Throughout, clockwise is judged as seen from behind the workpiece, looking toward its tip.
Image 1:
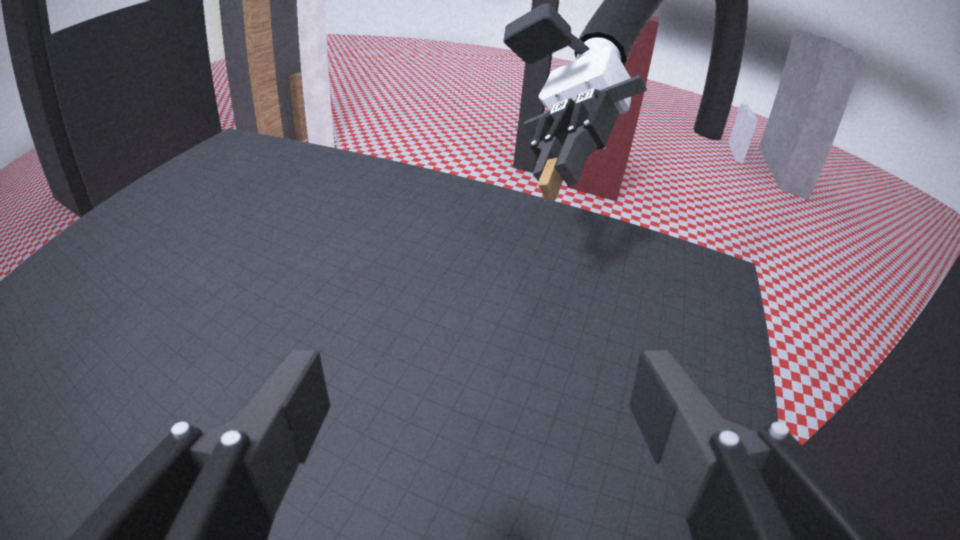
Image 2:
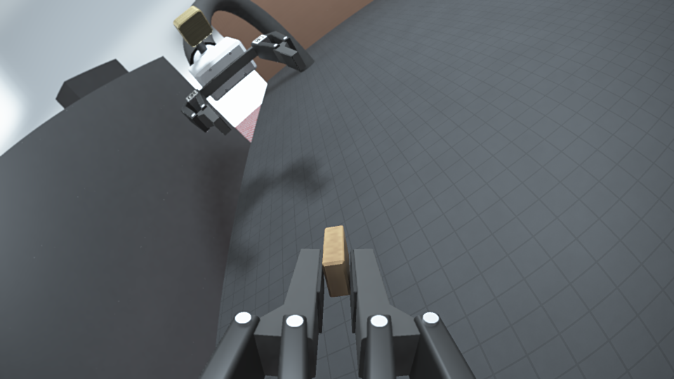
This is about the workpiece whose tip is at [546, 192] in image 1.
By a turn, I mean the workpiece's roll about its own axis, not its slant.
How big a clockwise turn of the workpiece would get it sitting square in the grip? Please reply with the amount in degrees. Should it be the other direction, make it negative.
+10

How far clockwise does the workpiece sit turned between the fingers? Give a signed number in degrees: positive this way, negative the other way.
-10

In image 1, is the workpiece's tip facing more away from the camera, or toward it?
toward
